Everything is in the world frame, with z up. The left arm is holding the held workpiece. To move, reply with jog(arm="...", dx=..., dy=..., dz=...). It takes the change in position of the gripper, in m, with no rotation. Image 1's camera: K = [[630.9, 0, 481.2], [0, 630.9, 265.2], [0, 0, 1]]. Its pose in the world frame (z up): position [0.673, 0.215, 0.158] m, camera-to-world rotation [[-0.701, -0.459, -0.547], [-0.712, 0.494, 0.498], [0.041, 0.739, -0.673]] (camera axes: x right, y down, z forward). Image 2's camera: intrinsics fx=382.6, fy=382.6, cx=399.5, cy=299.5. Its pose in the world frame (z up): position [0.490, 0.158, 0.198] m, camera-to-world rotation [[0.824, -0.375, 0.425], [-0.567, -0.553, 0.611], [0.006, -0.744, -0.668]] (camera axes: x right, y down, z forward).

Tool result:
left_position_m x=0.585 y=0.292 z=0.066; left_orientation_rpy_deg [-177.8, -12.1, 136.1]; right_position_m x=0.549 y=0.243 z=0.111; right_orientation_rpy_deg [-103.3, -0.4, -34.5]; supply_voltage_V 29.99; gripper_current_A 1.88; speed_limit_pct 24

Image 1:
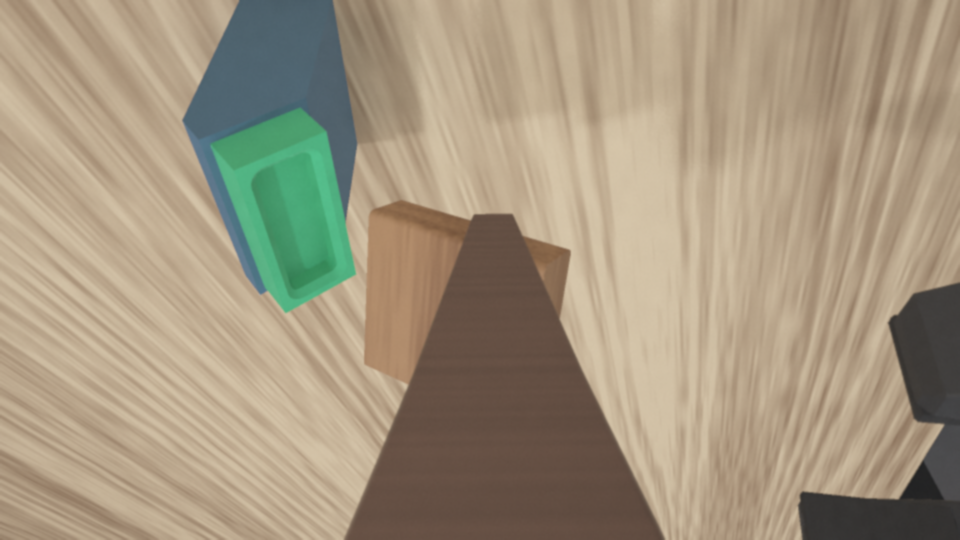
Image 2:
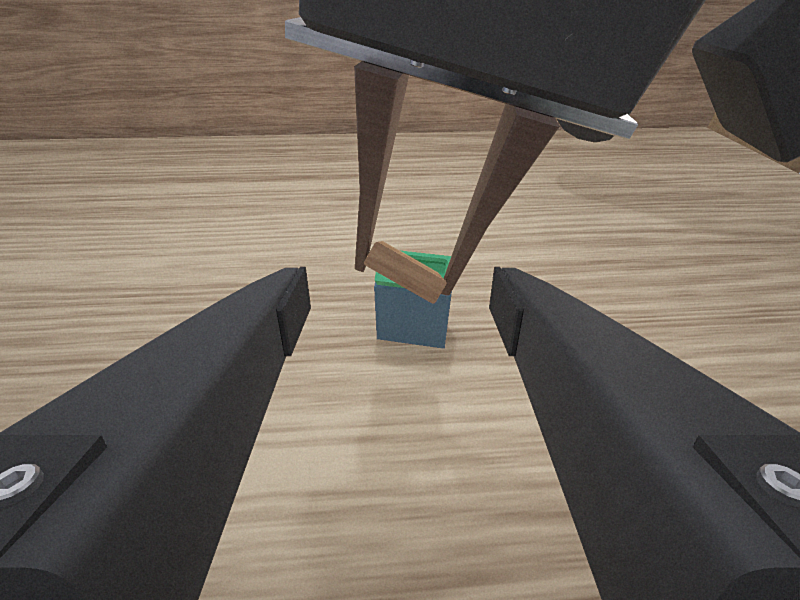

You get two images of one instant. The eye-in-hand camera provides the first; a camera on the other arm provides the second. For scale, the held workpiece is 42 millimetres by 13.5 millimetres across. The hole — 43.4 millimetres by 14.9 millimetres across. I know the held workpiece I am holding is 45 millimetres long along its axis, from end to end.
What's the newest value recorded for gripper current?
1.88 A
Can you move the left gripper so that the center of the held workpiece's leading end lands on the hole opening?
jog(arm="left", dx=0.017, dy=0.014, dz=-0.018)
